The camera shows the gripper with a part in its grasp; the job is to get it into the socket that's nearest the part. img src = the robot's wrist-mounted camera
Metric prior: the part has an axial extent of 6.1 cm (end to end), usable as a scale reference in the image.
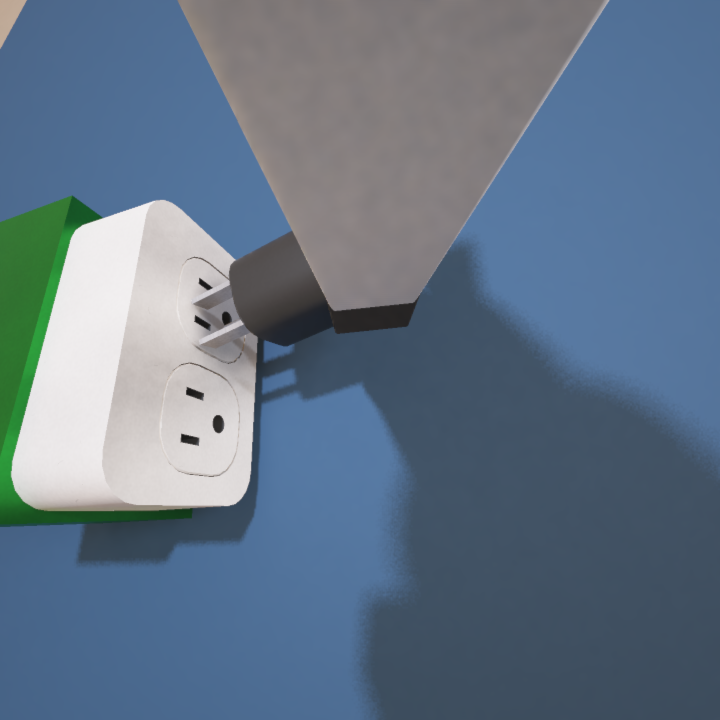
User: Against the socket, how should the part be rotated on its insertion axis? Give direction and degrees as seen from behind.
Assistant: Clockwise 10°
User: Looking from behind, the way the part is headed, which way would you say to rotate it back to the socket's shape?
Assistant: Clockwise.
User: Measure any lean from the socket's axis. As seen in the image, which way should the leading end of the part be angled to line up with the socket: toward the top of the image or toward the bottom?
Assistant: top
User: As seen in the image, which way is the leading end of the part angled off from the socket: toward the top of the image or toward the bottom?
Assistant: bottom
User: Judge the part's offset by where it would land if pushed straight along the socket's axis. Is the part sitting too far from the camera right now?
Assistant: No
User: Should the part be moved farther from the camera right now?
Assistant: Yes
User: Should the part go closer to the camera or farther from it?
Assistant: Farther
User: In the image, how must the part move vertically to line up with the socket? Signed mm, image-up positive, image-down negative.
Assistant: +4.9 mm
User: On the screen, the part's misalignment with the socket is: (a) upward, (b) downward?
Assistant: (b) downward
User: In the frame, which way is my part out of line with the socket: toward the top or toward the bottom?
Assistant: bottom
